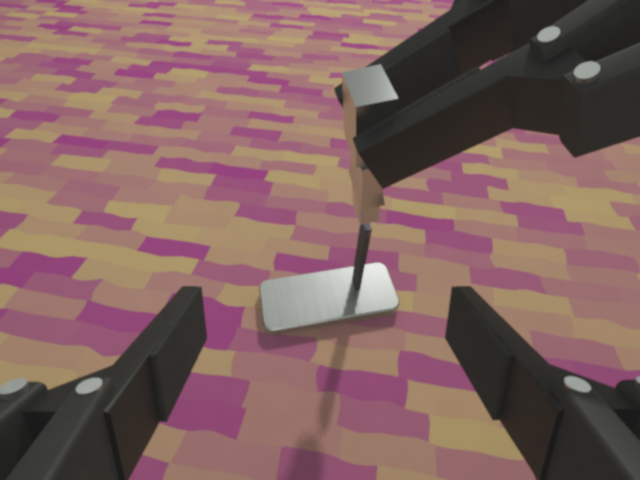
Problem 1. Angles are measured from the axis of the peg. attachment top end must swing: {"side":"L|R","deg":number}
{"side":"R","deg":5}
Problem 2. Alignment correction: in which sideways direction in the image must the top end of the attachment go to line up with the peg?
Right
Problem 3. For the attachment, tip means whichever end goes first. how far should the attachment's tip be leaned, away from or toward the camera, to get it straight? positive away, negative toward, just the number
-8°
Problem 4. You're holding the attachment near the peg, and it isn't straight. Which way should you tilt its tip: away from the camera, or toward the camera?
toward
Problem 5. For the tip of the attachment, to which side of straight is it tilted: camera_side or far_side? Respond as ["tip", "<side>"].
["tip", "far_side"]
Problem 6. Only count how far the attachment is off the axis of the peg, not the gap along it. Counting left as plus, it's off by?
1 mm
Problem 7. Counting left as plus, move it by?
-1 mm
